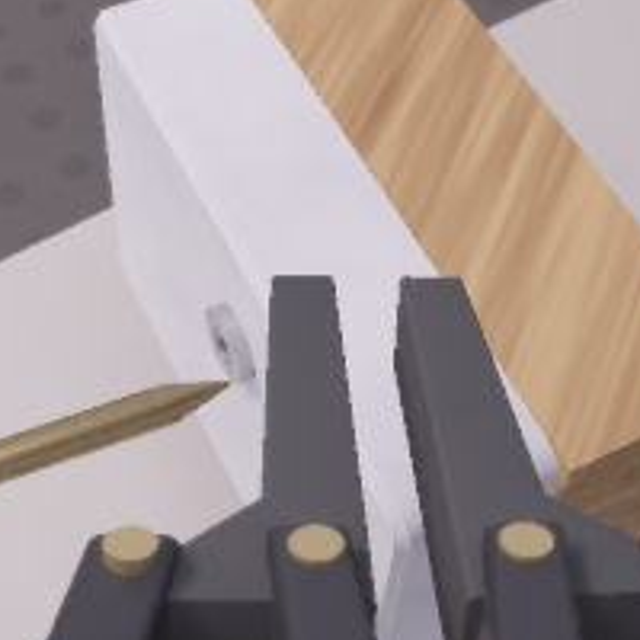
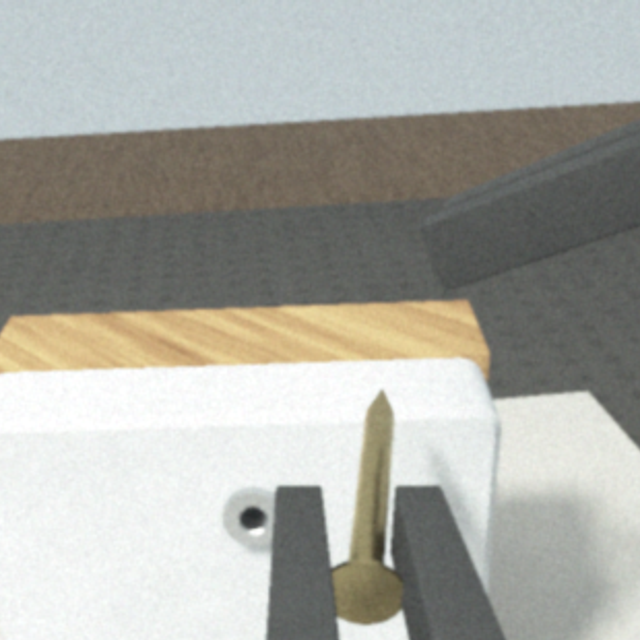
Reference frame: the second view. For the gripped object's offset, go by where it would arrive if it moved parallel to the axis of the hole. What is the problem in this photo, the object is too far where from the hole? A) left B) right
B
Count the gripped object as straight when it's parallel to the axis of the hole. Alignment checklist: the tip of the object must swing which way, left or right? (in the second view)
left
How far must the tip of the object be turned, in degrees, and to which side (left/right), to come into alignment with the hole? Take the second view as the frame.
7.3 degrees, left
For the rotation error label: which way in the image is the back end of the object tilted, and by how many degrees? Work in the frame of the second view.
Left, 7.3°
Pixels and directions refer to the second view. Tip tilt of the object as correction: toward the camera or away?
As correction, the tip should be tilted 7.3° away from the camera.
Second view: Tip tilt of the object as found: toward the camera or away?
As found, the tip is tilted 7.3° toward the camera.
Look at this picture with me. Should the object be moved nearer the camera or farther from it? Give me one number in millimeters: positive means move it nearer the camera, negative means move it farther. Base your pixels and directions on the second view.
-34.0 mm
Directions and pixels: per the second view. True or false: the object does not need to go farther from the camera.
False
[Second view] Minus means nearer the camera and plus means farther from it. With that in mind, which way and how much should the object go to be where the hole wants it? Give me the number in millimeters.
+34.0 mm
